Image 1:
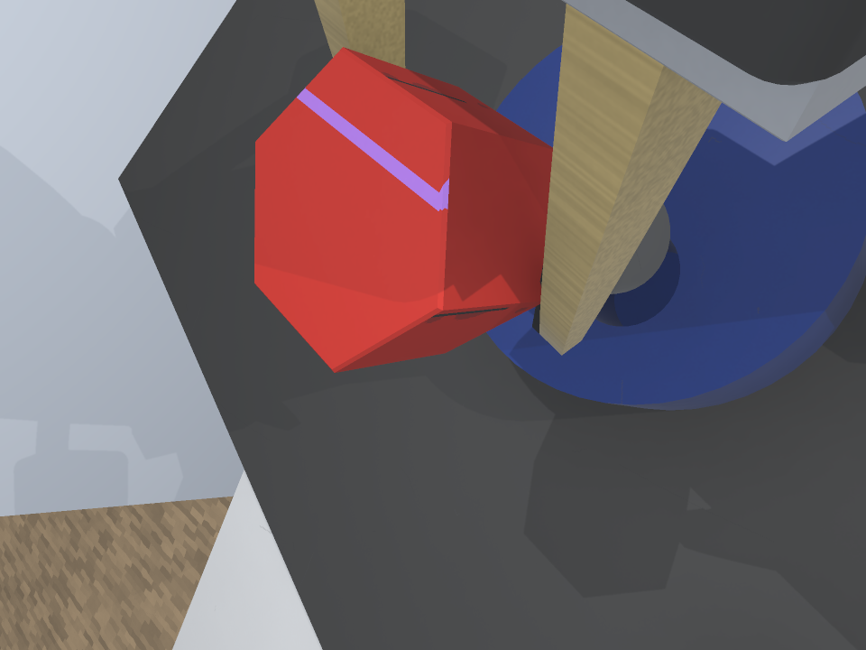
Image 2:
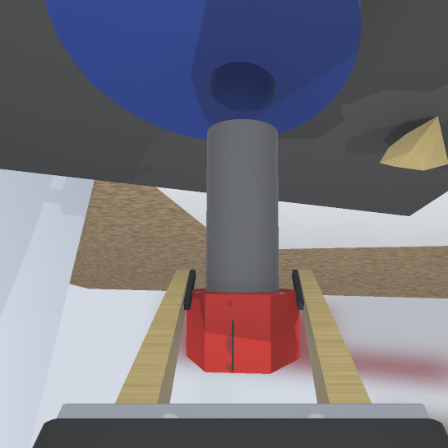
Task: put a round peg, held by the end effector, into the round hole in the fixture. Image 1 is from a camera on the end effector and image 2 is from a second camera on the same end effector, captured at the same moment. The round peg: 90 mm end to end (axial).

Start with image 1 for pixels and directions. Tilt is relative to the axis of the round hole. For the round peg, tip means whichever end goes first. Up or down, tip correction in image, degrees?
Down 12°

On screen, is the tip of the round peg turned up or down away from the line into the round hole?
up

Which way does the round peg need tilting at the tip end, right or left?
Left

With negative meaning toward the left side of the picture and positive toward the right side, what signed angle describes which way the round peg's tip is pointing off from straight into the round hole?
+6°

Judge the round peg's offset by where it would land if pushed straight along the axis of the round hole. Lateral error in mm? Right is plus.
6.2 mm

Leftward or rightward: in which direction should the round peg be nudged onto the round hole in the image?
Leftward

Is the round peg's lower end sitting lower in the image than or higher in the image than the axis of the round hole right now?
Higher

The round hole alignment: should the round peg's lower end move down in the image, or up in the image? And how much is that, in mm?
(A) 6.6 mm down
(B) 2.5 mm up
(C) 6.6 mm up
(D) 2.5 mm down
D
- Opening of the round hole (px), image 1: (624, 273)
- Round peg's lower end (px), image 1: (611, 235)
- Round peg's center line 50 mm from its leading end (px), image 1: (498, 227)
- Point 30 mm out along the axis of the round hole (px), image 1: (585, 247)
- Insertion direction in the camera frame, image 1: [0.56, 0.15, 0.82]
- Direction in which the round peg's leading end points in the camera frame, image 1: [0.63, -0.07, 0.77]
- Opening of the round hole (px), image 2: (242, 88)
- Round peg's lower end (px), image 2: (242, 134)
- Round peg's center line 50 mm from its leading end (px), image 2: (242, 255)
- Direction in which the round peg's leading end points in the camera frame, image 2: [0.00, -1.00, 0.08]
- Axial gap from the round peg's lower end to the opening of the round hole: 28.3 mm
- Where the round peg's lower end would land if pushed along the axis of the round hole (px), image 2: (247, 78)
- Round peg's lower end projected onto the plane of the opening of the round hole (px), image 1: (645, 261)
